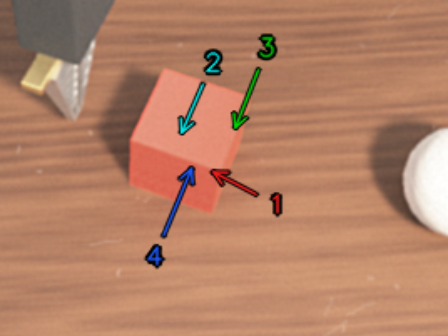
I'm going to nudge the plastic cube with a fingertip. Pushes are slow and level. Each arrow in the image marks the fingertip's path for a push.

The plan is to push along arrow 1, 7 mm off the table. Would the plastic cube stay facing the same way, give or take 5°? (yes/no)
yes

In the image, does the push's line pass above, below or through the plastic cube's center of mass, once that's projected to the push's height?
Through it

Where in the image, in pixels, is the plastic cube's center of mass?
[188, 142]

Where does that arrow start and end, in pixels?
From [256, 194] to [213, 172]
